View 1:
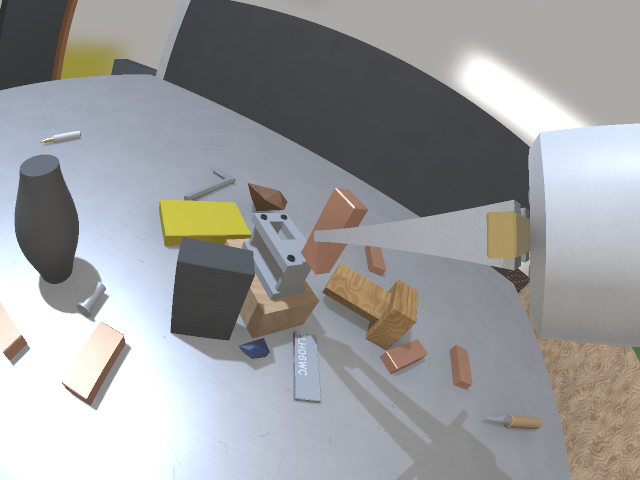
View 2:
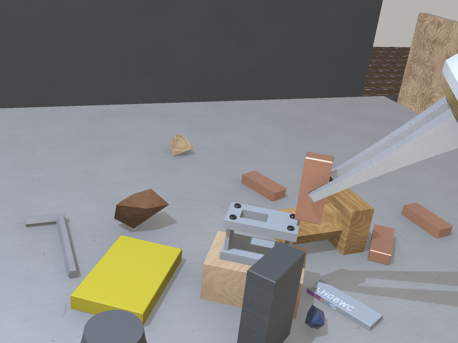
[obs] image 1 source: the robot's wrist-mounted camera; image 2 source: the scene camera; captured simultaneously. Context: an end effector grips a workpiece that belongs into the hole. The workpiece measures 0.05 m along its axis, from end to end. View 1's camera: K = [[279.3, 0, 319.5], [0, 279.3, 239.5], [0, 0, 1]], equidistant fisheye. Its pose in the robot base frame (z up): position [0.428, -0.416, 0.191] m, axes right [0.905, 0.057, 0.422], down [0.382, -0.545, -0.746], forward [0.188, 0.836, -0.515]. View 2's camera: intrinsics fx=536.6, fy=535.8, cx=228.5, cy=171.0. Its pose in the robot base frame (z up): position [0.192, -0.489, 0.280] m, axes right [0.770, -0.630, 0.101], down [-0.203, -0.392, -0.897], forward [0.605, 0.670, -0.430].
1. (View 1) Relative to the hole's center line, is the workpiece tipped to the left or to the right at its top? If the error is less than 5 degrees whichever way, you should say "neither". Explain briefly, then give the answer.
Tip at [314, 263]
30 mm back along its center line: [335, 226]
If it were straight, that would be at [336, 226]
The difference has a component of 0.6 px to the left
At about 1.77 px/mm, that's 0.6 / 1.77 = 0.3 mm
Its top leans asin(0.3 / 30) = 1° that way, so its tip points to the right
Final answer: neither
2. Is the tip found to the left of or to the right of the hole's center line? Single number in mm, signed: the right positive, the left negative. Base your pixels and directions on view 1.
29.0
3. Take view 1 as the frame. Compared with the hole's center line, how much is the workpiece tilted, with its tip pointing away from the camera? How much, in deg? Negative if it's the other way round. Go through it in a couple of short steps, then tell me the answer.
Tip at [314, 263]
30 mm back along its center line: [335, 226]
If it were straight, that would be at [336, 226]
The difference has a component of 0.1 px nearer to the camera
At about 0.82 px/mm, that's 0.1 / 0.82 = 0.1 mm
Its top leans asin(0.1 / 30) = 0° that way
Final answer: 0
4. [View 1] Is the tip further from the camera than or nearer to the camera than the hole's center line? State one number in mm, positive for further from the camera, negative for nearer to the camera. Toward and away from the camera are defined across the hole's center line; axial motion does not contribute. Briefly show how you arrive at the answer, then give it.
View 1: tip at [314, 263], hole at [282, 230]
View 2: tip at [308, 218], hole at [254, 215]
Let g be the gap along the axis, d the offset away from view 1's camera, and s the offset to the right in view 1
s ≈ 29.0 mm
In view 1 it looks -10.5 mm out along the axis: 0.84 g + 0.54 d - 0.05 s = -10.5
In view 2 it looks 38.6 mm across the axis (right is positive): -0.61 d + 0.8 s = 38.6
Solving: g = 5.5 mm, d = -25.2 mm
Final answer: -25.2
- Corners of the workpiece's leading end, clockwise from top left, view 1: [301, 254], [313, 253], [327, 272], [315, 274]
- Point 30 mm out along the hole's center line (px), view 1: [298, 195]
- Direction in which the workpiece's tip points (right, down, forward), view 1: [-0.41, 0.75, 0.52]
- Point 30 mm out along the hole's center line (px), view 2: [259, 179]
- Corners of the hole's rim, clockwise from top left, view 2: [242, 209], [268, 214], [266, 222], [239, 217]
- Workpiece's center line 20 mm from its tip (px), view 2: [312, 194]
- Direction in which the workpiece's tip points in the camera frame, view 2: [-0.09, 0.89, 0.44]
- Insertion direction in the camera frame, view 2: [-0.10, 0.90, 0.43]
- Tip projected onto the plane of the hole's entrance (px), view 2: [306, 225]
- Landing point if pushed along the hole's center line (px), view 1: [310, 269]
